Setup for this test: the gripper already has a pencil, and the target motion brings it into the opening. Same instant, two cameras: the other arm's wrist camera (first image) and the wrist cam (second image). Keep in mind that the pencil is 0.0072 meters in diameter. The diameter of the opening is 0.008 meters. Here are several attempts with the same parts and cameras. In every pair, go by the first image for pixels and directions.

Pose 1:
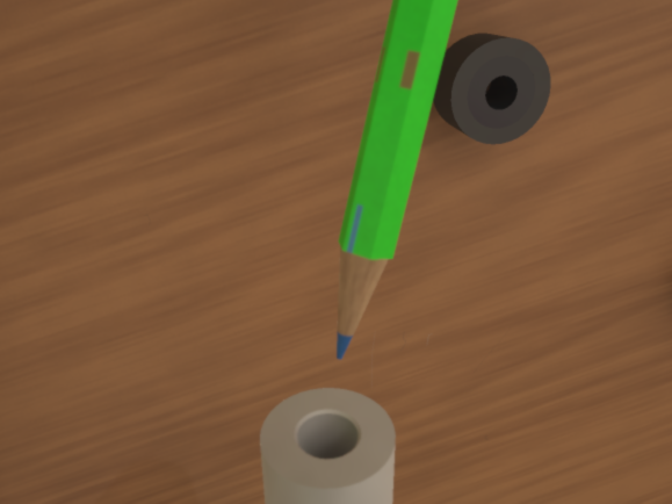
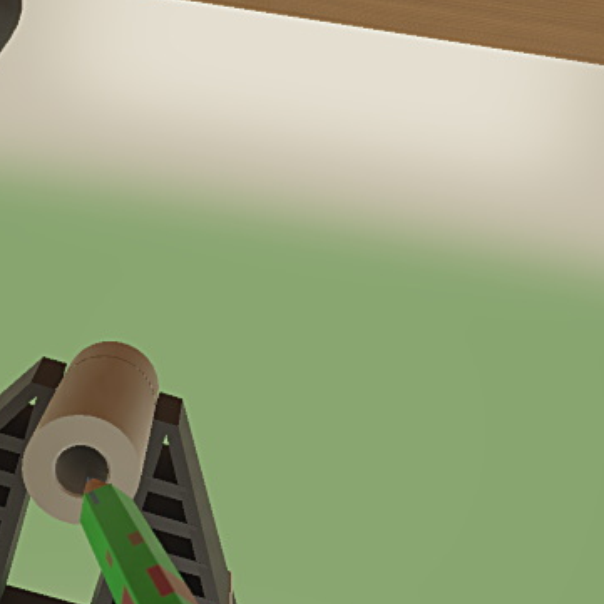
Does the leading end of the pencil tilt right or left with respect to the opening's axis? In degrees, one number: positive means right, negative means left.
-13
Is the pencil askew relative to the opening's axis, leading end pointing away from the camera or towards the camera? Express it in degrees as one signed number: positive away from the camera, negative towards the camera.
-10
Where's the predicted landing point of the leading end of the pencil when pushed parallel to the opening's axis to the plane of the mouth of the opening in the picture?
(339, 416)

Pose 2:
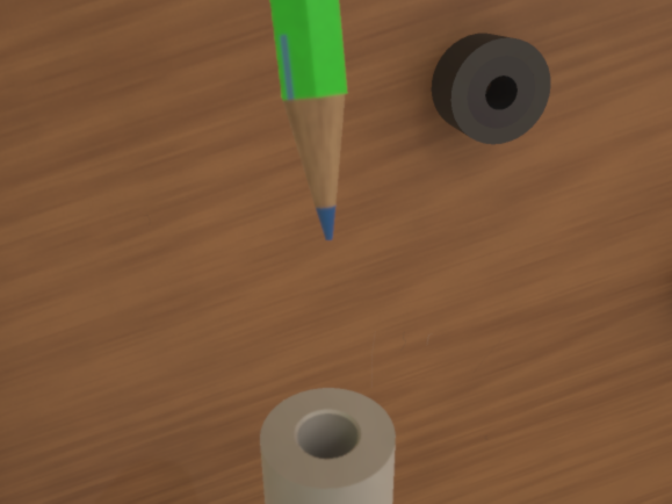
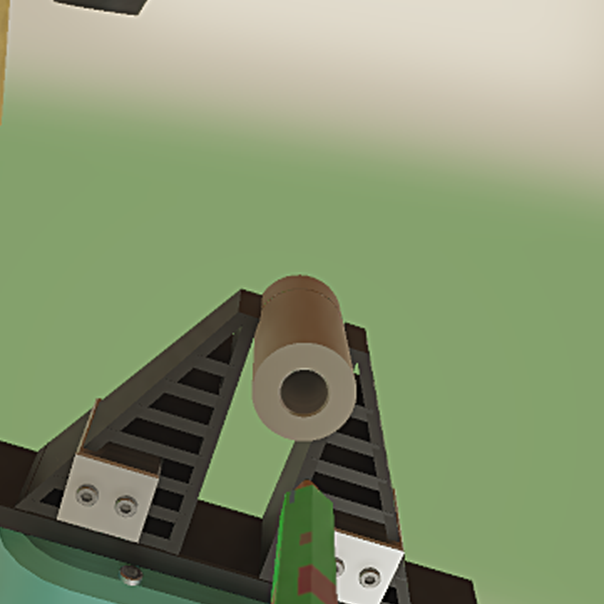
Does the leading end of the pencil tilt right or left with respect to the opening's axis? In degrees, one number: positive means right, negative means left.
5
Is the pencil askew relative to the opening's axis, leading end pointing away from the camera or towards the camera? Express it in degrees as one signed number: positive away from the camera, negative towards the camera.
-9
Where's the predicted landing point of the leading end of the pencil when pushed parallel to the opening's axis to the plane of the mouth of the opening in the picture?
(332, 448)

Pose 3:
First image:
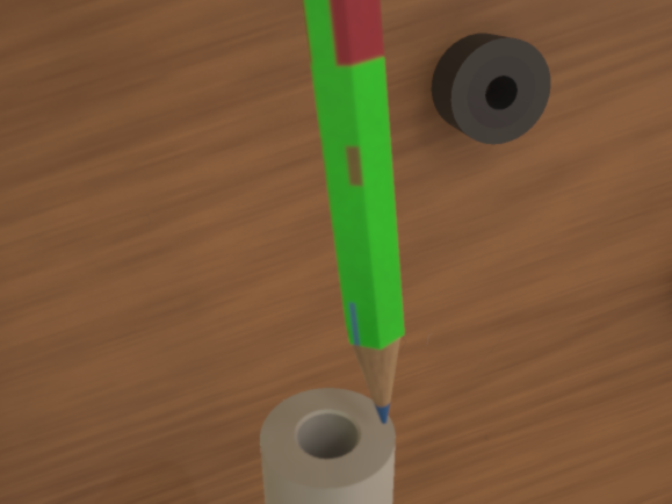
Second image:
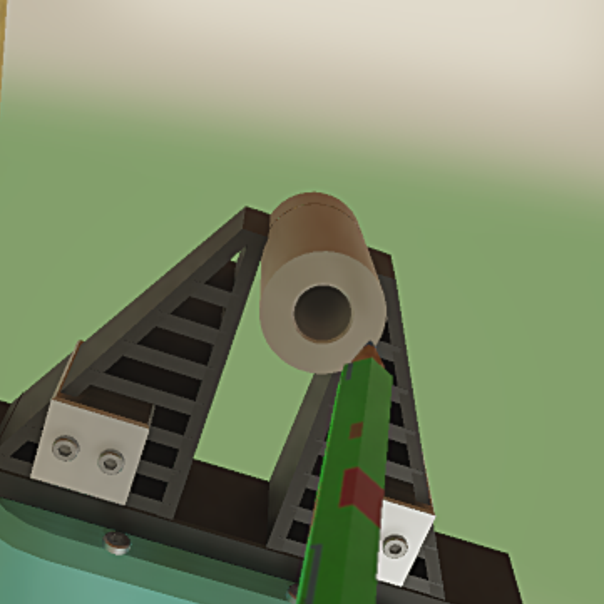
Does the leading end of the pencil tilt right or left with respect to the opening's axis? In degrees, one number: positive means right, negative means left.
6
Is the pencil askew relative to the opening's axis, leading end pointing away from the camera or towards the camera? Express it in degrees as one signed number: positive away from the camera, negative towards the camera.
5
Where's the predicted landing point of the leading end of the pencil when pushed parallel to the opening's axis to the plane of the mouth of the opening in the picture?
(383, 438)
